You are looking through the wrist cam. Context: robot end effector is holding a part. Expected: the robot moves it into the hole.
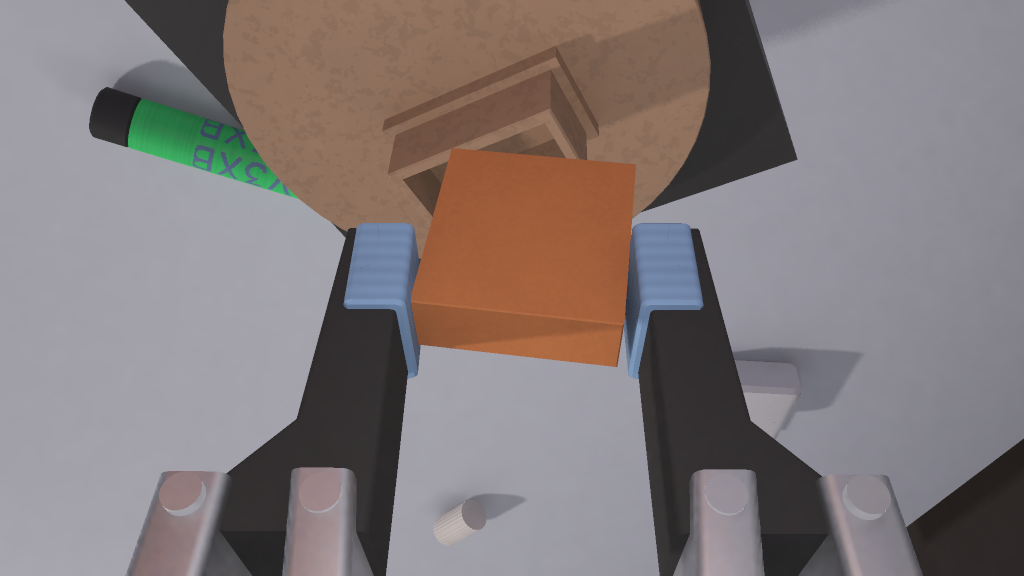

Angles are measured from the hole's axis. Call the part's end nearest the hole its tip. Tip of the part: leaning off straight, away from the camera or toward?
Toward
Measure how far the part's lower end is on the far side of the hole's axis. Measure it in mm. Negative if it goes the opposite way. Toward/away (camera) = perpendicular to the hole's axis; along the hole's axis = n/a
-16
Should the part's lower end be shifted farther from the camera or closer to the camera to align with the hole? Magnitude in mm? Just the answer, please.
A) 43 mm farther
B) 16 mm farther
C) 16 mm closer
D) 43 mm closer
B
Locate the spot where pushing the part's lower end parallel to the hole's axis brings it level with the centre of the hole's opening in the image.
(543, 107)
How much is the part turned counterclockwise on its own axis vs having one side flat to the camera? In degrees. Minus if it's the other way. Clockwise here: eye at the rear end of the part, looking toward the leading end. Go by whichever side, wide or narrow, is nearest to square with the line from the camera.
6
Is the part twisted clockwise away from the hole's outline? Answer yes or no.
Yes
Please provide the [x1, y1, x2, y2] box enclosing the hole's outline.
[402, 122, 573, 220]
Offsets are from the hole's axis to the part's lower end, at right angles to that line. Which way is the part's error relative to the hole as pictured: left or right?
Right
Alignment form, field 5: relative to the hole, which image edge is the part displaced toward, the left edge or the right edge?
Right edge
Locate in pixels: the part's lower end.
(542, 179)
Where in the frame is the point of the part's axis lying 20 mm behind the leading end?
(526, 273)
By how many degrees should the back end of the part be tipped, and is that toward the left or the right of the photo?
6°, toward the right.
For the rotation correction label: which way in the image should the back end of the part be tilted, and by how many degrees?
Right, 6°
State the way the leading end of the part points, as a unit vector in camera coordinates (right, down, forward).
[0.14, -0.78, 0.61]
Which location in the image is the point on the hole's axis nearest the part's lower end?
(481, 246)
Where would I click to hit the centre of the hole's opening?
(486, 174)
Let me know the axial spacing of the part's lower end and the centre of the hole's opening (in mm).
19
